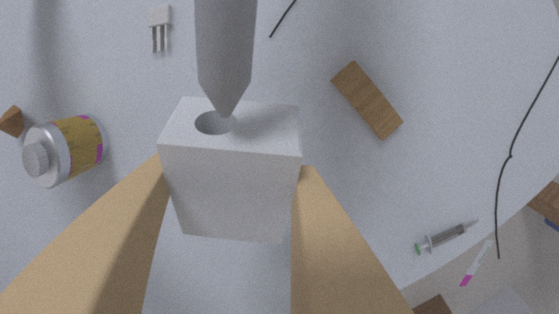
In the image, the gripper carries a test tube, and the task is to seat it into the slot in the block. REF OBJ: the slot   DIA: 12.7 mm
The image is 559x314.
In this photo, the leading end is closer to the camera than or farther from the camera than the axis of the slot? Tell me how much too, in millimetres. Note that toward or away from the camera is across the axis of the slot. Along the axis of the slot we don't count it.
Closer, 8.4 mm
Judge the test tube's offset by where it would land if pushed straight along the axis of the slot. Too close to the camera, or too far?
Too close.
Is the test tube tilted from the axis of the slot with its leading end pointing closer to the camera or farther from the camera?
Farther
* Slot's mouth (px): [215, 121]
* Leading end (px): [225, 114]
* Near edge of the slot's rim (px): [215, 135]
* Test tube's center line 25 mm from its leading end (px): [225, 18]
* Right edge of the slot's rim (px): [237, 121]
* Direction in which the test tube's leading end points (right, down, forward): [-0.12, 0.65, 0.75]
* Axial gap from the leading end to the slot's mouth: 8.2 mm
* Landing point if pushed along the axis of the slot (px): [225, 139]
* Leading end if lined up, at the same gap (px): [214, 97]
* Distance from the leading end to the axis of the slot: 8.8 mm
